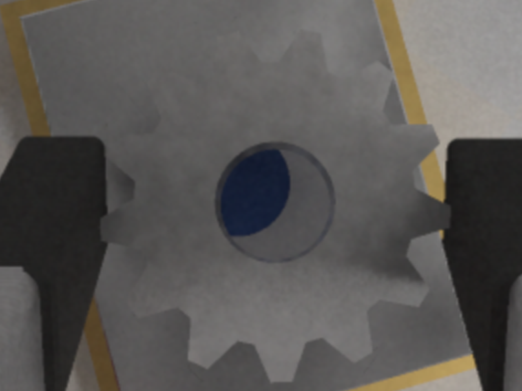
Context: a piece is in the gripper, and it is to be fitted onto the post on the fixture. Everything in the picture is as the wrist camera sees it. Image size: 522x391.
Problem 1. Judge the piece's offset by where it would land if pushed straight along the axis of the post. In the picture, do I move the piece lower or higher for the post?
Move it higher in the picture.
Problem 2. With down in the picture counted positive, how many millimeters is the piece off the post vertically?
2.6 mm
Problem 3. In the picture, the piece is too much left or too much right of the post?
Too much right
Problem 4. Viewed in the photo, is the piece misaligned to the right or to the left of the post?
Right
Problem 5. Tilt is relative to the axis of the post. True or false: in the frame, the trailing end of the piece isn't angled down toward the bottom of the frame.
True
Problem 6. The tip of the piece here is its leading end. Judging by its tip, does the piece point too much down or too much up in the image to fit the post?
down
